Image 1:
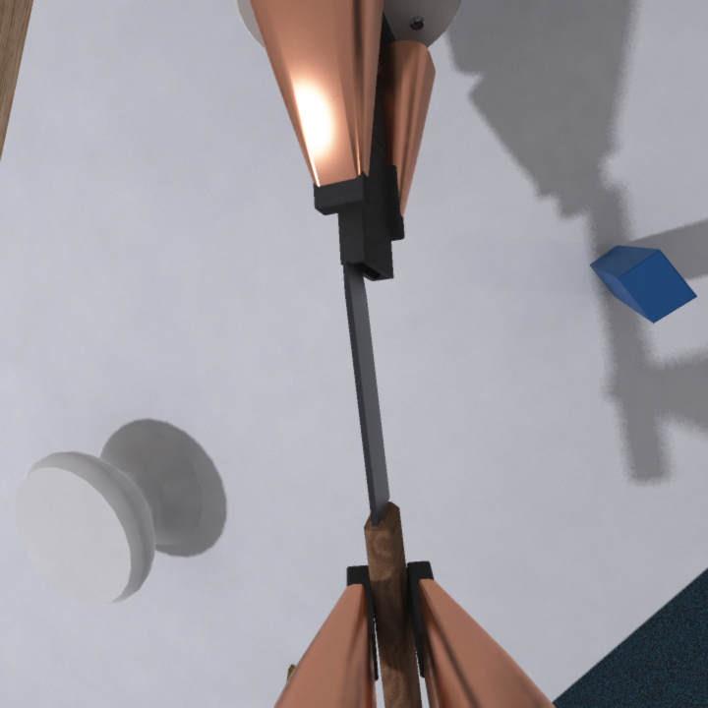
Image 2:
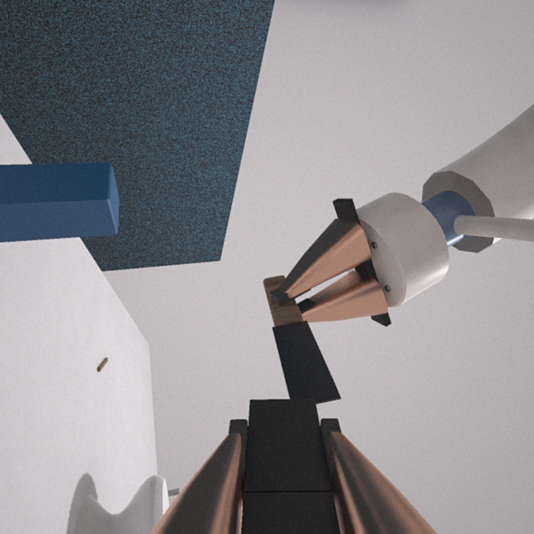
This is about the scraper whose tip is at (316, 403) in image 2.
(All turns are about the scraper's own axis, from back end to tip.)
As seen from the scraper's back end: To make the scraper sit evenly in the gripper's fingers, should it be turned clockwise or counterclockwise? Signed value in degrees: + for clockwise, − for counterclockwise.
12.4
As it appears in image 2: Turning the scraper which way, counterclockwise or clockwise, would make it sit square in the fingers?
Counterclockwise
